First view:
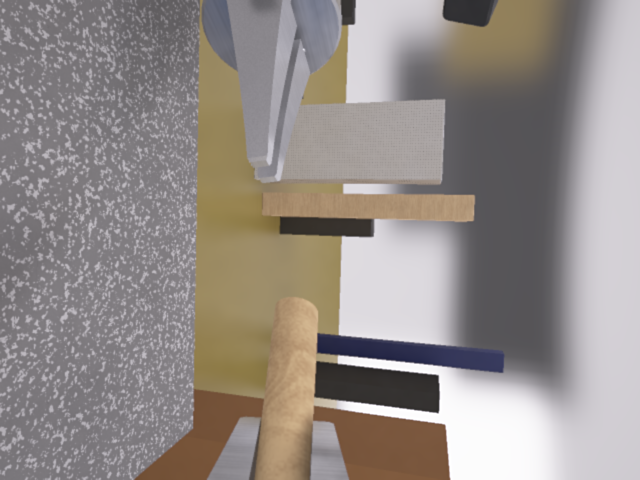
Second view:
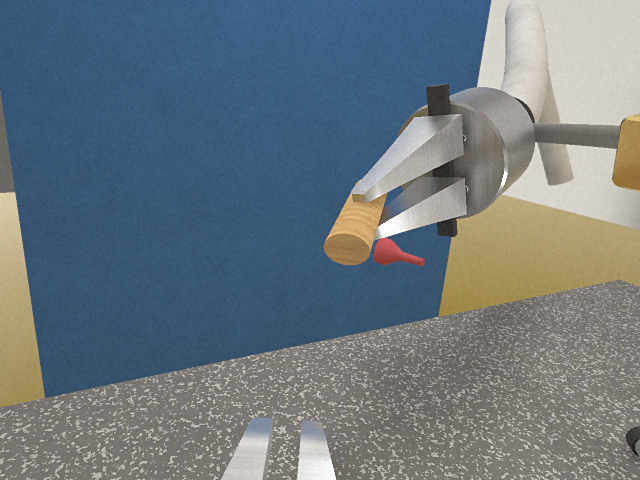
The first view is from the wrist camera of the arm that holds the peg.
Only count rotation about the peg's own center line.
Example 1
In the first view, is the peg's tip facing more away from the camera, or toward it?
Away
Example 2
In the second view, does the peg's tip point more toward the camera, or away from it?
Toward
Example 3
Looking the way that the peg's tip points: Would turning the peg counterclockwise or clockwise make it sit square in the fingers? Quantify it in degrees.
Clockwise, 12°
